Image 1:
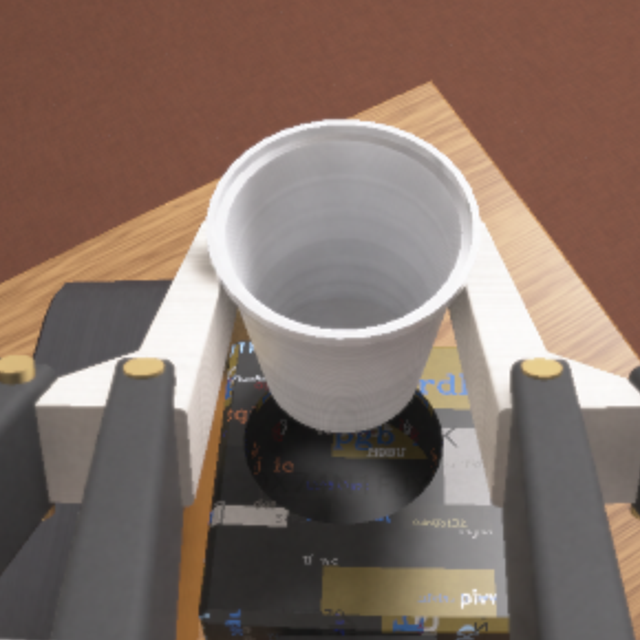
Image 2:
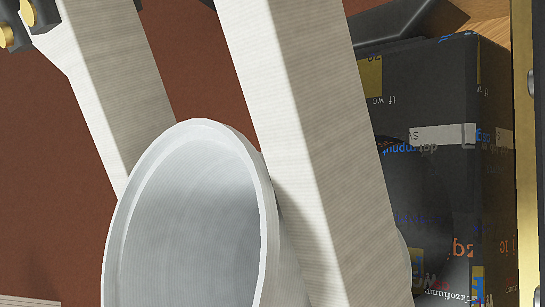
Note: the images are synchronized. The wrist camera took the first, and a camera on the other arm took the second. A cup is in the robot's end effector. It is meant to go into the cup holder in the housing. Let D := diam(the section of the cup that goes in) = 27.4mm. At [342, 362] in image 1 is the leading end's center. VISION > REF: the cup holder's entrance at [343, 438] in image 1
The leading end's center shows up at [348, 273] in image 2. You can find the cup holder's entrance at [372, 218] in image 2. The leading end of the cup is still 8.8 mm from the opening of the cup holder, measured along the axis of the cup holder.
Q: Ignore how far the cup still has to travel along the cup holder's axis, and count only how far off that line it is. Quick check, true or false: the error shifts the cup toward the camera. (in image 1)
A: False

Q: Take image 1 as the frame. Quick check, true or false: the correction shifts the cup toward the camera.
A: True

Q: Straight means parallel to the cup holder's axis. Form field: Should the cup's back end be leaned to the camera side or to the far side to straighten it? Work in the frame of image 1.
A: The back end should be leaned 9.7° to the far side.
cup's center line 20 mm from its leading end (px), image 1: [343, 298]
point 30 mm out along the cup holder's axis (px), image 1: [343, 323]
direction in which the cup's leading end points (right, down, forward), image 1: [-0.01, 0.58, 0.81]
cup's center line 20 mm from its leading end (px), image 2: [273, 266]
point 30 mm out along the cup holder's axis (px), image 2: [266, 225]
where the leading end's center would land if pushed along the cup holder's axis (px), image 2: [374, 268]
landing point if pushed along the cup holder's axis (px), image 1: [342, 393]
